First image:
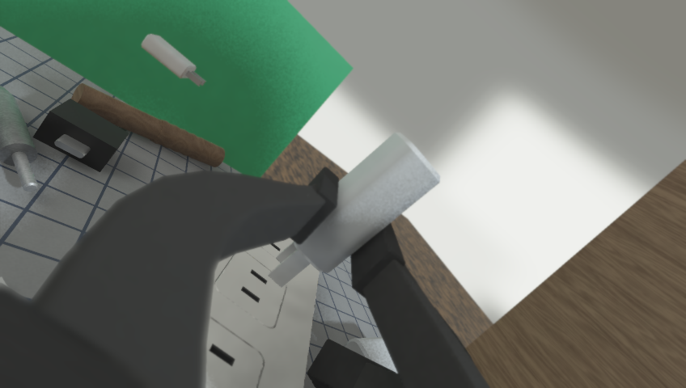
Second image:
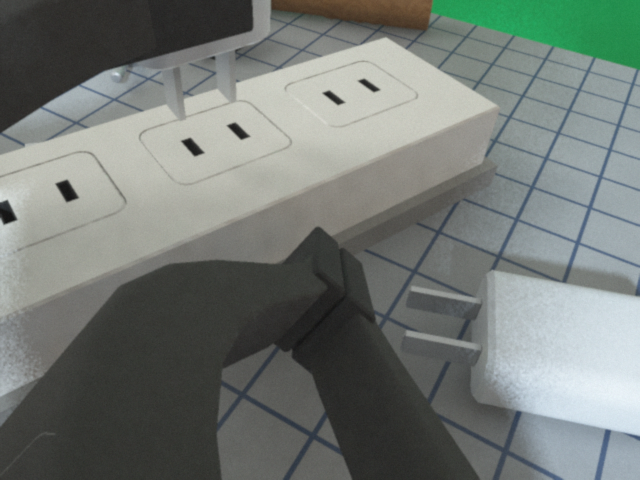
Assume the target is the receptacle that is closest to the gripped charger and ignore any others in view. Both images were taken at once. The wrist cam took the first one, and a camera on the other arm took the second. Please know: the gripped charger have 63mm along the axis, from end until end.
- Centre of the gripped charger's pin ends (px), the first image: [278, 271]
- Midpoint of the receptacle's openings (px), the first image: [254, 285]
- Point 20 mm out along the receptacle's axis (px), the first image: [289, 247]
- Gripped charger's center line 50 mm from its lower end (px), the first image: [386, 179]
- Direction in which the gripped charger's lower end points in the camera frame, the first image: [-0.74, 0.64, 0.20]
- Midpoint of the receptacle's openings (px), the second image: [215, 138]
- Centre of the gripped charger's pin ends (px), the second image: [202, 104]
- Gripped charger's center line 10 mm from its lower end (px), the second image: [198, 66]
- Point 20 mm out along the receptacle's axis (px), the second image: [207, 63]
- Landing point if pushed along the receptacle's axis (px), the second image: [207, 147]
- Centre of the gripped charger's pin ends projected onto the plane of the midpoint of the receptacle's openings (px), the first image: [257, 293]
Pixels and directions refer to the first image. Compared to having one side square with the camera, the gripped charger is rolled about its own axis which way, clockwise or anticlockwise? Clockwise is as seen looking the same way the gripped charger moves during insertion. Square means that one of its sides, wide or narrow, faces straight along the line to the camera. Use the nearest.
Anticlockwise
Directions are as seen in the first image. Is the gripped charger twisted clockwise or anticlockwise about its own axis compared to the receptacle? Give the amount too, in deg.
0.0°
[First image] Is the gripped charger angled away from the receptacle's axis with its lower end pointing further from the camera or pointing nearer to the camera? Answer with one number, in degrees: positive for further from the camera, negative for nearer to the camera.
0.3
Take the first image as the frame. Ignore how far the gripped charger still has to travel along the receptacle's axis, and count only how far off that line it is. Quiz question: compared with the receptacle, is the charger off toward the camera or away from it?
Toward it
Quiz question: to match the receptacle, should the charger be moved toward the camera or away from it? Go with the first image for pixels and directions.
Away from it
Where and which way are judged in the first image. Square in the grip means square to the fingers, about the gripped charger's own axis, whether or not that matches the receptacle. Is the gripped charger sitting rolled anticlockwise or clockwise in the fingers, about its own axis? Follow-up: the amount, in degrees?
Clockwise, 0.1°
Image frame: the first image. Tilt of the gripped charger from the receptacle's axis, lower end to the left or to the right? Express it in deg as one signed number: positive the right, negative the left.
-6.2
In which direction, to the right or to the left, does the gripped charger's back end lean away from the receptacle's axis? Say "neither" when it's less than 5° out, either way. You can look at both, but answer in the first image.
Right
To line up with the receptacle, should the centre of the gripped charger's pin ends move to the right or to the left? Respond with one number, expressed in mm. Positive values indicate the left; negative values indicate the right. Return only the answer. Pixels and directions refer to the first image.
3
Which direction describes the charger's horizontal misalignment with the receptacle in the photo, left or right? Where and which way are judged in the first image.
Right
